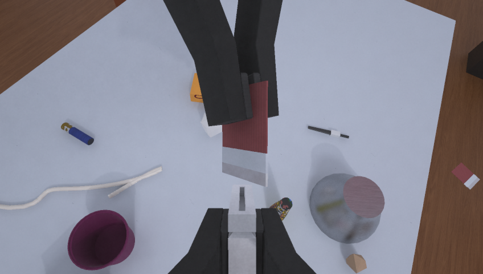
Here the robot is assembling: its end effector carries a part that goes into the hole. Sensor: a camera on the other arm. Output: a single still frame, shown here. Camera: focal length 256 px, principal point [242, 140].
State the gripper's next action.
Roll the part 33° clockwise, as seen from its rear end. Then guide it straight in.

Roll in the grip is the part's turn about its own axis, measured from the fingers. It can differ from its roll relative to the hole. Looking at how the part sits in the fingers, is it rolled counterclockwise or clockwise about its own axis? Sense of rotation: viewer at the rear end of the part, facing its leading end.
Counterclockwise

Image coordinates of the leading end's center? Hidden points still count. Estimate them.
[242, 178]

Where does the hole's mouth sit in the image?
[242, 196]

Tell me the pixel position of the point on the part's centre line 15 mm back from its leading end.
[242, 134]

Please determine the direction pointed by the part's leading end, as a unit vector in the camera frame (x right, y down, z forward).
[0.00, 1.00, 0.07]

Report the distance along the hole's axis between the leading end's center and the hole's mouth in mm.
6 mm

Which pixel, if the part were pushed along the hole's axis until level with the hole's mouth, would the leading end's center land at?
[242, 196]

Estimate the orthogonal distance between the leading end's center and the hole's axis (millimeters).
0 mm
